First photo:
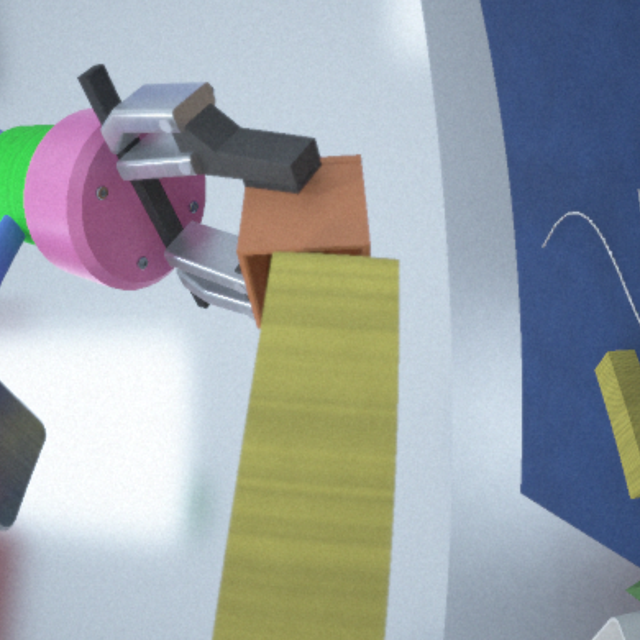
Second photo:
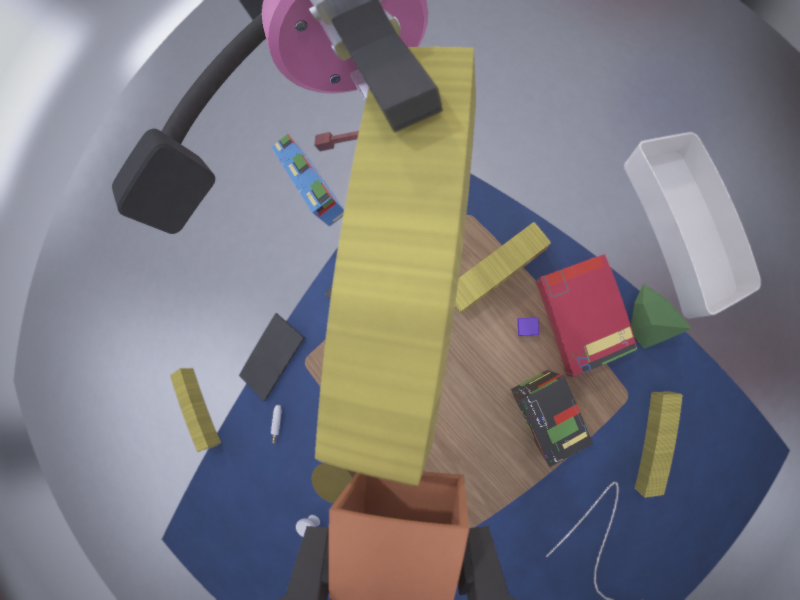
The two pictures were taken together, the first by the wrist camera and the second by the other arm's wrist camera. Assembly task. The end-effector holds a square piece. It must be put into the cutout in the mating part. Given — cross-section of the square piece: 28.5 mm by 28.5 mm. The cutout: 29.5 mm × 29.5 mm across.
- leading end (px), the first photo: [335, 287]
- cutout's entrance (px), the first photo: [308, 290]
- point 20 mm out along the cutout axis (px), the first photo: [308, 353]
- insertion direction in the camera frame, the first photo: [0.03, -0.78, 0.62]
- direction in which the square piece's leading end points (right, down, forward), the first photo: [0.12, -0.82, 0.56]
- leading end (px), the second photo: [379, 455]
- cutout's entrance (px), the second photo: [406, 492]
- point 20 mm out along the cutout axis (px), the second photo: [412, 426]
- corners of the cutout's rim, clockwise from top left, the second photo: [367, 466], [458, 476], [460, 524], [339, 507]
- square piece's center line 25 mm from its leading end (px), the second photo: [389, 376]
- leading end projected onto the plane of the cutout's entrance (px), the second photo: [377, 477]
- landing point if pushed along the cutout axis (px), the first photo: [334, 265]

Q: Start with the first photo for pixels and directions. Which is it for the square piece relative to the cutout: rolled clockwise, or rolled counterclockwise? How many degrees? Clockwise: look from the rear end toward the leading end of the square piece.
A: 4° clockwise

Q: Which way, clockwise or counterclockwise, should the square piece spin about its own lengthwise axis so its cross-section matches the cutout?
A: counterclockwise

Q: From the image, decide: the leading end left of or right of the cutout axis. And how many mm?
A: 6.9 mm right

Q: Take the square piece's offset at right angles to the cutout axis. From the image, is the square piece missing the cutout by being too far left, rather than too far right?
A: No

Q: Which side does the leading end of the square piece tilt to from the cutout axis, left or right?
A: right

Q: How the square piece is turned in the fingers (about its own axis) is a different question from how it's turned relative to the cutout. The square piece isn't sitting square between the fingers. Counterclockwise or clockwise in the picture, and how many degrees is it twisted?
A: Counterclockwise, 3°

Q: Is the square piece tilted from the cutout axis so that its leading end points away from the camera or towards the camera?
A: towards

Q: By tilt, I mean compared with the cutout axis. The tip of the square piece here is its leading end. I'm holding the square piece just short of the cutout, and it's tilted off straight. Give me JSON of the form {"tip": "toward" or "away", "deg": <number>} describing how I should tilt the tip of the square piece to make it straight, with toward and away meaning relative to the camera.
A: {"tip": "away", "deg": 4}

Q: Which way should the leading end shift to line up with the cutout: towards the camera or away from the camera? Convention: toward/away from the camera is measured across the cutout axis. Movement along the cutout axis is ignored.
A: away

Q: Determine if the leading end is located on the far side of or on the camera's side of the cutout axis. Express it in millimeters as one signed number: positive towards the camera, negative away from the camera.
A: 10.3

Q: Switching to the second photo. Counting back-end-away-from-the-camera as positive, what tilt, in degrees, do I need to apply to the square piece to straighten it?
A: 6 degrees

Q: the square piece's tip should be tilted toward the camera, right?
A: yes

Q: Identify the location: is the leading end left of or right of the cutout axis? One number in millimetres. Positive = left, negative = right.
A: 8.8

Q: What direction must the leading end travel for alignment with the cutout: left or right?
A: right
